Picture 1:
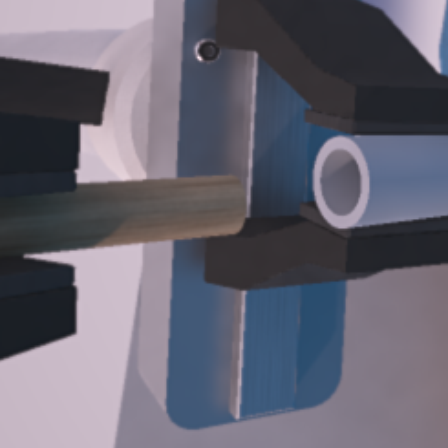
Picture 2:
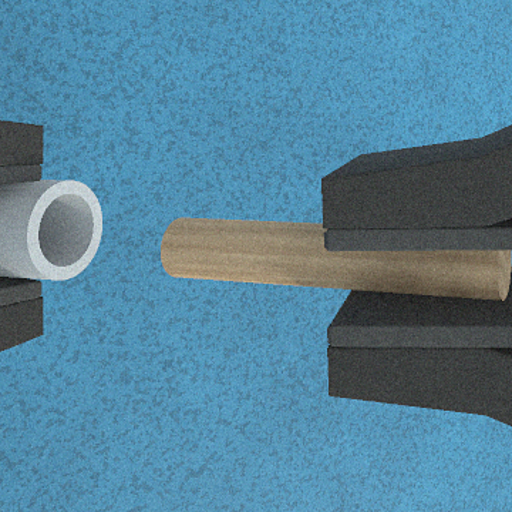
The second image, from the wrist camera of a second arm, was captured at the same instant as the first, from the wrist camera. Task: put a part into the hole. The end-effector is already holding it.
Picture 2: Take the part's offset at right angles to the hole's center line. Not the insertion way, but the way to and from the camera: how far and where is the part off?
0.8 mm too far from the camera
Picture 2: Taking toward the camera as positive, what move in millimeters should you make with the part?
0.8 mm
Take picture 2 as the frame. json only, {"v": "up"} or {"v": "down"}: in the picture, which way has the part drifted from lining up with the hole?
{"v": "down"}
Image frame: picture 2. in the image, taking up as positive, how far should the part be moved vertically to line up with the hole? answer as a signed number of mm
+1.6 mm
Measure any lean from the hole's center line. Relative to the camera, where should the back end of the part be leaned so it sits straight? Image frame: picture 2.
Away from the camera
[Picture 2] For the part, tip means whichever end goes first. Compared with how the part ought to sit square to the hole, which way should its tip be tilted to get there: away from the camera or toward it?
Toward it
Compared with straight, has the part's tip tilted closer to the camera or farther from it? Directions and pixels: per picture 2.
Farther from the camera.
